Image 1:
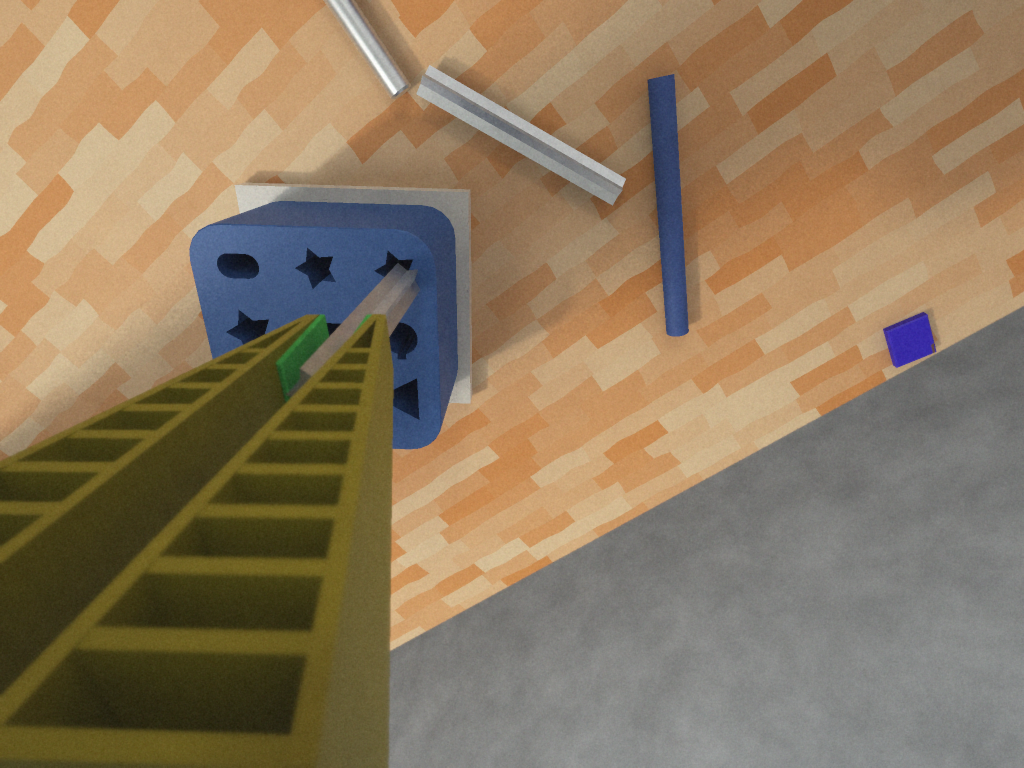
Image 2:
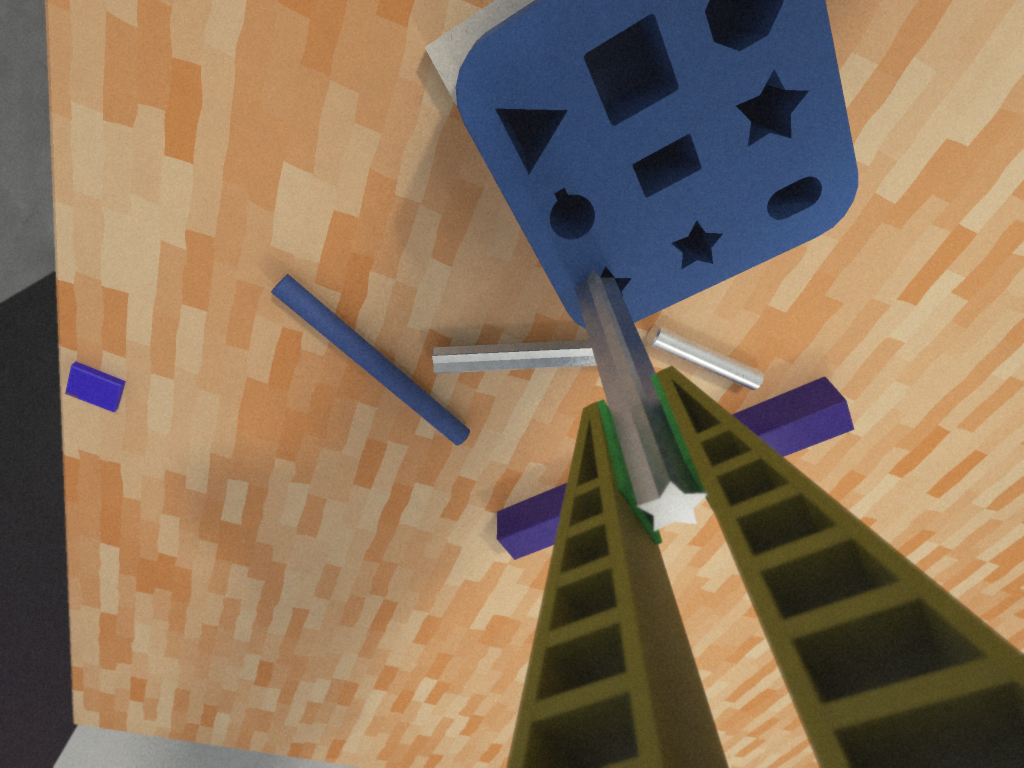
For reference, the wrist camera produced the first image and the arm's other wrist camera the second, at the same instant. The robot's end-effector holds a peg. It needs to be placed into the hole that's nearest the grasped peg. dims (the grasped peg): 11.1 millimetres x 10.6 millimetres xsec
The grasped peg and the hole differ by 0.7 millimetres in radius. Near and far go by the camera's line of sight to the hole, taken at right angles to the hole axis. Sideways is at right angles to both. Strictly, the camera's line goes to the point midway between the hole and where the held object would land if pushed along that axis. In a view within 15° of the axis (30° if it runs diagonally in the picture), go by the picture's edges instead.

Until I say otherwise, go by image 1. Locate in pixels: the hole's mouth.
(396, 271)

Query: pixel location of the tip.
(405, 279)

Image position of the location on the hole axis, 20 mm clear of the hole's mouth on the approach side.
(380, 289)

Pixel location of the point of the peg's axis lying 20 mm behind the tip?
(390, 297)

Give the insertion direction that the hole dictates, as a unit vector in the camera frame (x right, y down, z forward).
[0.04, -0.44, 0.90]

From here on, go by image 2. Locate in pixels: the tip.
(595, 287)

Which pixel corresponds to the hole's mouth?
(607, 290)

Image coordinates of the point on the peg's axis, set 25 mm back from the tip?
(610, 330)

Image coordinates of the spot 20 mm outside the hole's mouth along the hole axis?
(620, 323)

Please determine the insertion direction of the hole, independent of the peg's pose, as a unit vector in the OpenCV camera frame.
[-0.02, -0.55, 0.83]

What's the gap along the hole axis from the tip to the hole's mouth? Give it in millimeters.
0.2 mm

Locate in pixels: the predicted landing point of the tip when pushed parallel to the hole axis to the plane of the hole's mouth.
(594, 287)

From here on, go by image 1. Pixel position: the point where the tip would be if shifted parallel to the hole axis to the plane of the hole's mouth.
(405, 279)

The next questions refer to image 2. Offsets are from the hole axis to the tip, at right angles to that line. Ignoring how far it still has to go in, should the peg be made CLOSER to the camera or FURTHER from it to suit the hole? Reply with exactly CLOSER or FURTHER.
FURTHER

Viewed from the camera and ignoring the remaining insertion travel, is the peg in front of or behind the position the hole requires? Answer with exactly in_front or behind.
in_front

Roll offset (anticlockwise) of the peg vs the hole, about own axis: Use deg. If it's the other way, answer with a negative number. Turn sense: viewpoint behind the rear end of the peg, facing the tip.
2.4

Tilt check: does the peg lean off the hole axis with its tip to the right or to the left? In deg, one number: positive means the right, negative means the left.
-0.1

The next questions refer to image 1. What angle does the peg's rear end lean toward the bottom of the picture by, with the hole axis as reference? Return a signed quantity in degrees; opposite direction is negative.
-0.3
